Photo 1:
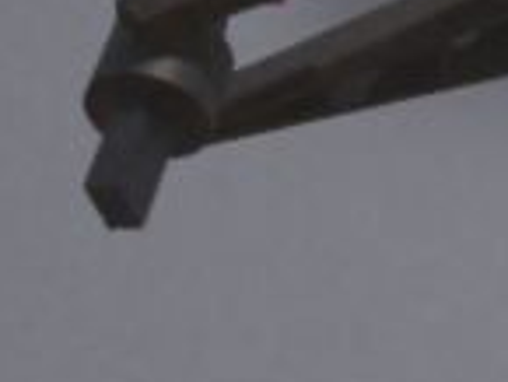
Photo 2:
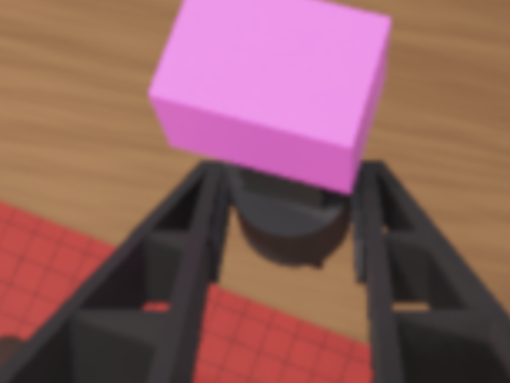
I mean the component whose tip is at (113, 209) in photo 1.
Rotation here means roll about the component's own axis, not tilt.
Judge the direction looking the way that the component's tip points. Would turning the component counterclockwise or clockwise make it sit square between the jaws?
Counterclockwise
